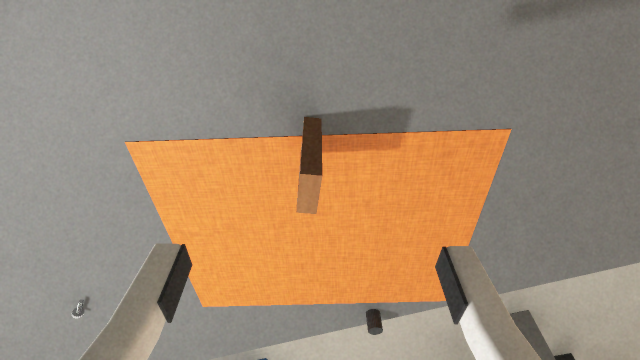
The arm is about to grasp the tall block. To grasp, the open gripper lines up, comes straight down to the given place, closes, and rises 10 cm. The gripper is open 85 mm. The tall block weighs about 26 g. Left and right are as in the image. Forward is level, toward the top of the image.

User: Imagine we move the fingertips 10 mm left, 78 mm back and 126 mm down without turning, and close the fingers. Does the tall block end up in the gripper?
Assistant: Yes.

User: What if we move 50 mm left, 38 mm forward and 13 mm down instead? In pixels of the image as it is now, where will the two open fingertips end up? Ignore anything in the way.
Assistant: (3, 139) and (288, 143)

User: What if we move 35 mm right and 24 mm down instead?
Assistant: (295, 205) and (506, 207)

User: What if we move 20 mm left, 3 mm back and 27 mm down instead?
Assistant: (162, 205) and (369, 207)
